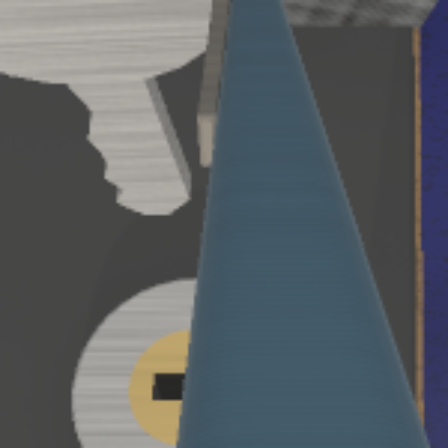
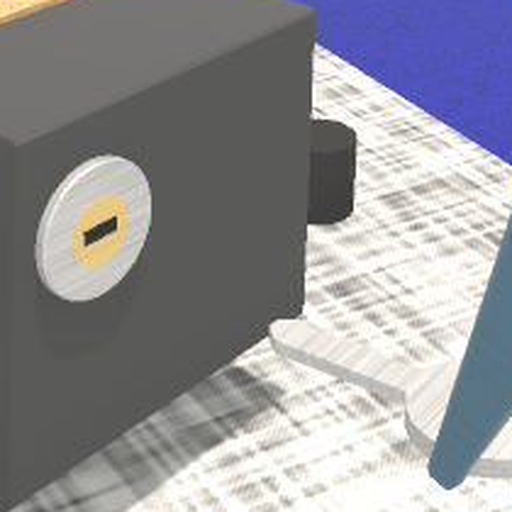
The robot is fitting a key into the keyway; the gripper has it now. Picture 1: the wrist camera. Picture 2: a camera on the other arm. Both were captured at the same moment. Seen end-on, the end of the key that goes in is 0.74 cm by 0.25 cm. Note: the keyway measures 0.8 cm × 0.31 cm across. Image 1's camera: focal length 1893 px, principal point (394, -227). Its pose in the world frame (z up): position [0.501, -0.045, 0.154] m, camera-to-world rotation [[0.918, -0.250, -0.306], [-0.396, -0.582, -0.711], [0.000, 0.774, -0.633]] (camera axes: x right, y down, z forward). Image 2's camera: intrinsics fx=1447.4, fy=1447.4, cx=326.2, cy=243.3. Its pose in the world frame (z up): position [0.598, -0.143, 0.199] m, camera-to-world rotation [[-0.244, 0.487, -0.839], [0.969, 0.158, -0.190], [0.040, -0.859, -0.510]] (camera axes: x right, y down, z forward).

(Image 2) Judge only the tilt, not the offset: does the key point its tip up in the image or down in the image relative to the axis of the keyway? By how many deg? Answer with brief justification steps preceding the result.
Tip at (272, 329)
20 mm back along its center line: (380, 371)
If it were straight, that would be at (373, 377)
The difference has a component of 7.8 px up in the image
At about 6.51 px/mm, that's 7.8 / 6.51 = 1.2 mm
Its tail end leans asin(1.2 / 20) = 3° that way, so its tip points down in the image
Answer: 3° down
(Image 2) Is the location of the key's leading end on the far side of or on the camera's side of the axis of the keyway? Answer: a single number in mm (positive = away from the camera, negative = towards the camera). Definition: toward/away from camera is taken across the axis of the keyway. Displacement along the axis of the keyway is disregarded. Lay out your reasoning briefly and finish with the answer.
Image 2: tip at (272, 329), keyway at (100, 231)
Image 1: tip at (158, 203), keyway at (188, 386)
Let g be the gap along the axis, d the offset away from image 2's camera, and s the offset downward in image 2
s ≈ 2.6 mm
In image 2 it looks 31.4 mm out along the axis: 0.78 g + 0.63 d = 31.4
In image 1 it looks 1.0 mm across the axis (right is positive): -0.55 d + 0.83 s = 1.0
Solving: g = 38.6 mm, d = 2.1 mm
Answer: 2.1
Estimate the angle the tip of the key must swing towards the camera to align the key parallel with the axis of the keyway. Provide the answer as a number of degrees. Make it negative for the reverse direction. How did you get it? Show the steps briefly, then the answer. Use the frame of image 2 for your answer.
If it were straight, the key would be seen about 59° from end-on
It's seen about 63° from end-on
Its tail end leans 63 - 59 = 4° away from the camera, so its tip points towards the camera
Answer: -4
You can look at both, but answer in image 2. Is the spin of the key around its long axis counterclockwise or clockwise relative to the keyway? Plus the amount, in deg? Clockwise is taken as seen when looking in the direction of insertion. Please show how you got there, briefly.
Across its tip, its midline runs from (272, 336) to (272, 323)
Matched to the keyway, that would run from (272, 336) to (272, 323)
So it's rolled about 0°
Answer: 0°
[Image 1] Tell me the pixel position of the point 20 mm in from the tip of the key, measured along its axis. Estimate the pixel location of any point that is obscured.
(116, 102)
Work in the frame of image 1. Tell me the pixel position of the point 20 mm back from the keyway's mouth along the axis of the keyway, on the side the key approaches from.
(172, 313)
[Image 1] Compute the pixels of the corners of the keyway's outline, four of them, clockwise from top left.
(154, 373), (224, 373), (223, 400), (151, 400)
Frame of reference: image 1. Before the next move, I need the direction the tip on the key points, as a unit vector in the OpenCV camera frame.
[0.09, 0.63, 0.77]
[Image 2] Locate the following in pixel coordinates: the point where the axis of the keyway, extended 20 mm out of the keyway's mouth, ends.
(186, 271)
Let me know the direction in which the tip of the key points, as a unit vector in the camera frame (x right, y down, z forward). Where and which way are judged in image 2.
[-0.85, -0.30, 0.44]
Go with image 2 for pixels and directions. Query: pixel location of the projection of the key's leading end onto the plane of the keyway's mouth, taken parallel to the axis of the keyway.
(100, 248)
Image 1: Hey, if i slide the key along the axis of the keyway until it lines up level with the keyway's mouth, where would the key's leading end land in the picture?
(191, 358)
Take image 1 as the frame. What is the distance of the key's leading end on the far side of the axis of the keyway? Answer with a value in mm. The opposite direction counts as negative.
3.2
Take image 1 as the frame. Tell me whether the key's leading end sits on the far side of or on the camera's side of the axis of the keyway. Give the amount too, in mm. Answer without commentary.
3.2 mm to the far side
